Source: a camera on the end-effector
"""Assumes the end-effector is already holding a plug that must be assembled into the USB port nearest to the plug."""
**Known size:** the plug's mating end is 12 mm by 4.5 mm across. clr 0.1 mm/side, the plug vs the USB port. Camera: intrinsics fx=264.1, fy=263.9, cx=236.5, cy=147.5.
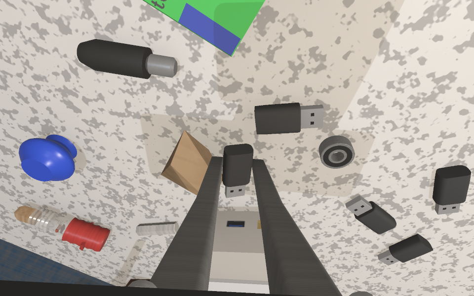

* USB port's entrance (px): x=235, y=223
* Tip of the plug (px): x=234, y=194
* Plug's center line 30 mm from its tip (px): x=238, y=158
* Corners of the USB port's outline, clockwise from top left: x=227, y=221, x=244, y=221, x=244, y=226, x=226, y=226
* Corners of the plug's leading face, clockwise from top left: x=224, y=193, x=242, y=190, x=244, y=195, x=226, y=198
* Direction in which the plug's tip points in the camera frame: [-0.07, 0.79, 0.61]
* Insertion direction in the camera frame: [0.10, 0.80, 0.59]
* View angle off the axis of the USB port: 38 deg
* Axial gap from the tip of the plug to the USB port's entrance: 31 mm
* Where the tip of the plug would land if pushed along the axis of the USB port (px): x=239, y=224
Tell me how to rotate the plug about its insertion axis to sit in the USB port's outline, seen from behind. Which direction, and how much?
Clockwise, 20 degrees
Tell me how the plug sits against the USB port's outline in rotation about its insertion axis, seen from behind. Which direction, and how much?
Counterclockwise, 20 degrees
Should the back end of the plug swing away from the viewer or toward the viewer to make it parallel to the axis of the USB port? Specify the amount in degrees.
Away, 2 deg
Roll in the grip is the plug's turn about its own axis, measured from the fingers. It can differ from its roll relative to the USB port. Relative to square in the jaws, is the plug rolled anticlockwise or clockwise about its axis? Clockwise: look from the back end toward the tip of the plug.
Anticlockwise
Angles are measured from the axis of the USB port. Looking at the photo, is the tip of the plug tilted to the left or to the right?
To the left.
